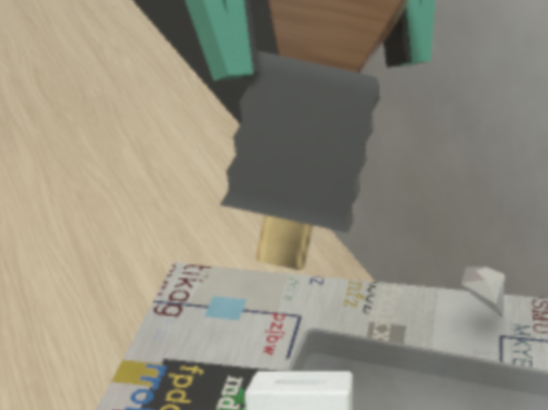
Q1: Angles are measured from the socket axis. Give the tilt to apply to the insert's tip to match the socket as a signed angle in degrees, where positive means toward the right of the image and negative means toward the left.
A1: +12°

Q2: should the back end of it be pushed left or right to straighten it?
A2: left

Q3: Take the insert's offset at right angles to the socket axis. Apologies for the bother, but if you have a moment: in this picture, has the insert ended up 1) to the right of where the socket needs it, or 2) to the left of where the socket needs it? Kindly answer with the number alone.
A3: 2

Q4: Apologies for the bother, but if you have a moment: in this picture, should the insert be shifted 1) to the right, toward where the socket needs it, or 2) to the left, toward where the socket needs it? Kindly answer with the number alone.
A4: 1
